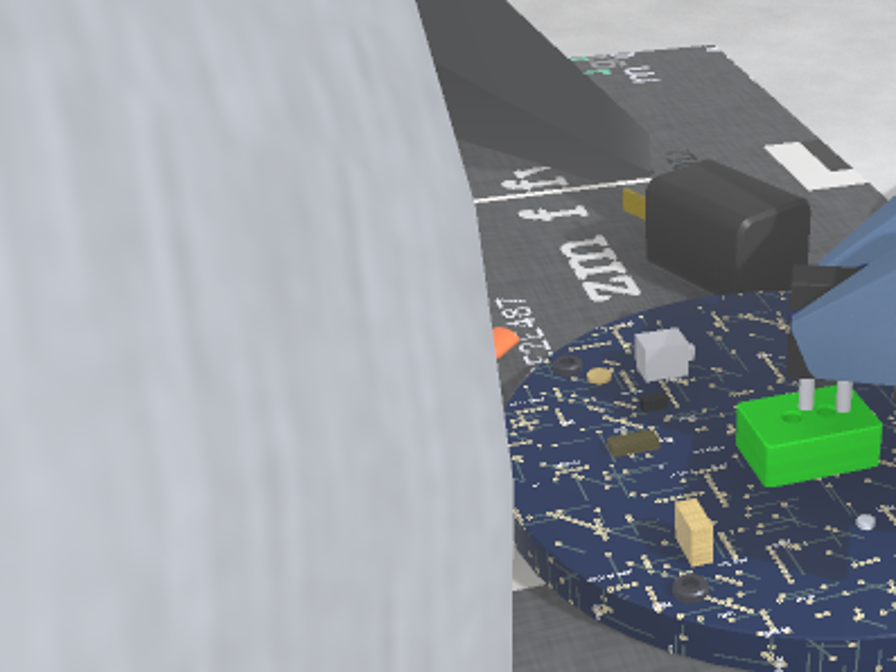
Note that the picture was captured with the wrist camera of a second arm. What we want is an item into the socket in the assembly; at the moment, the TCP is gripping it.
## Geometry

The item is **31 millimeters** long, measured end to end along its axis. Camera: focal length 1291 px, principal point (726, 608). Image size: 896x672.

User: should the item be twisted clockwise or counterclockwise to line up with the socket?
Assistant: counterclockwise
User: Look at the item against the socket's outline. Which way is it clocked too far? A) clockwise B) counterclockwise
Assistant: A
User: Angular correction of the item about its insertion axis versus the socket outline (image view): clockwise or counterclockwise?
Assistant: counterclockwise
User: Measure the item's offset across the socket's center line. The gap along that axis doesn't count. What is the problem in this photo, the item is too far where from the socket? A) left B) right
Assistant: B
